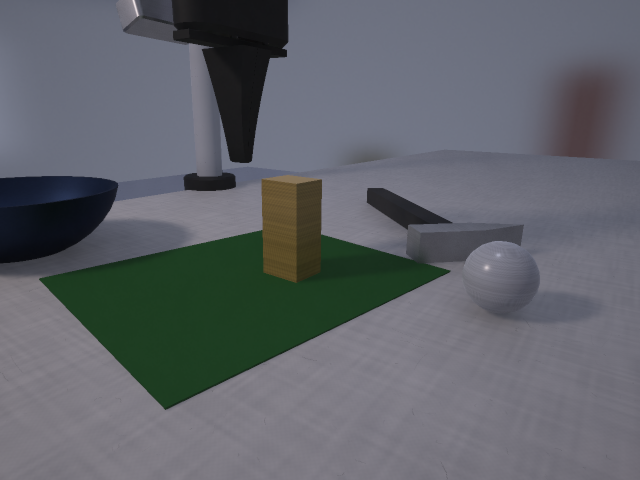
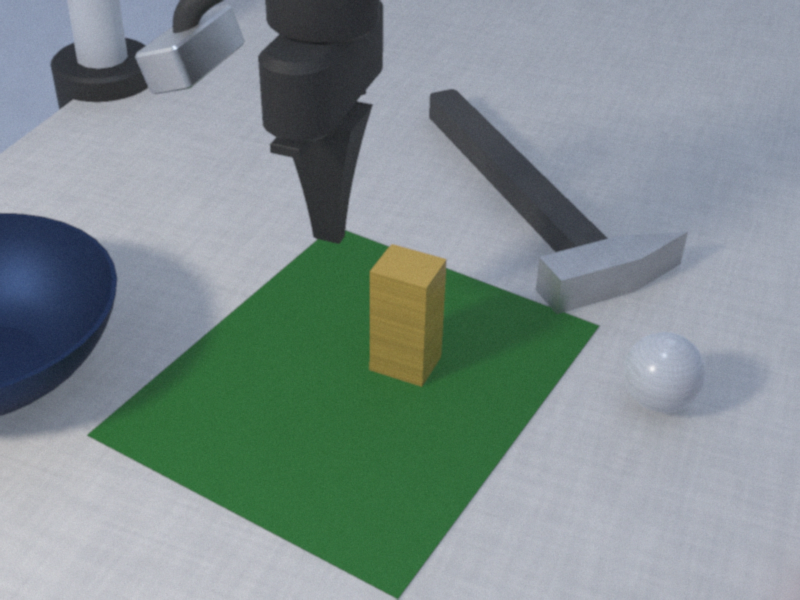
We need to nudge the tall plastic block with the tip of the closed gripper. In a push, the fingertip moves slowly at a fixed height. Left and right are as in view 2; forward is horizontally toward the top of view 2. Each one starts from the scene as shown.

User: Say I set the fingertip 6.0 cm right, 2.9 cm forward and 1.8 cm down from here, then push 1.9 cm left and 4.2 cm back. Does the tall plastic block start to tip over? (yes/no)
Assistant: yes

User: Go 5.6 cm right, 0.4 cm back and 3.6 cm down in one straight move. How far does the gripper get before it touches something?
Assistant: About 2.7 cm
